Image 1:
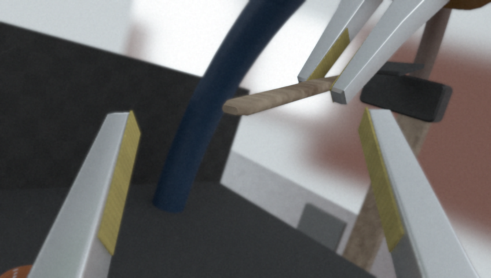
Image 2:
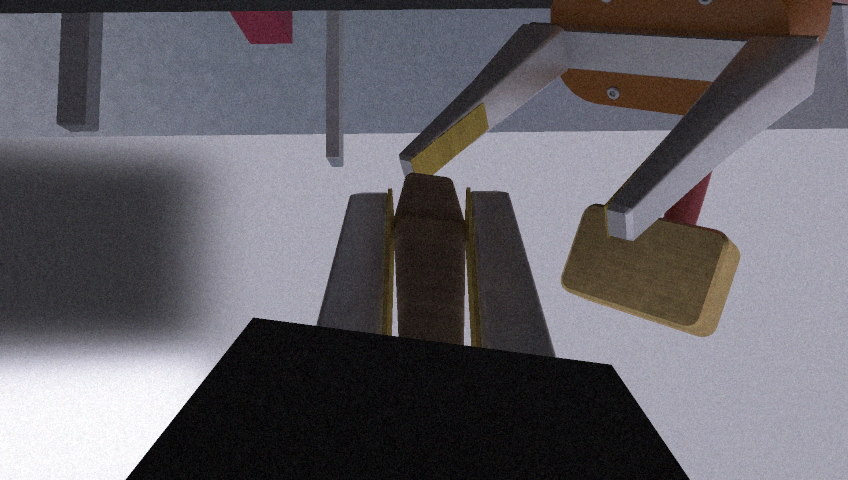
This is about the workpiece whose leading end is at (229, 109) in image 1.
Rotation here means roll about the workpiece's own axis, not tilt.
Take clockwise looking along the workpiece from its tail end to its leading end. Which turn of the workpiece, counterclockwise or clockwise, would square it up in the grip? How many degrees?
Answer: Counterclockwise, 8.7°
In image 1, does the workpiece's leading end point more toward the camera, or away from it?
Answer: Toward
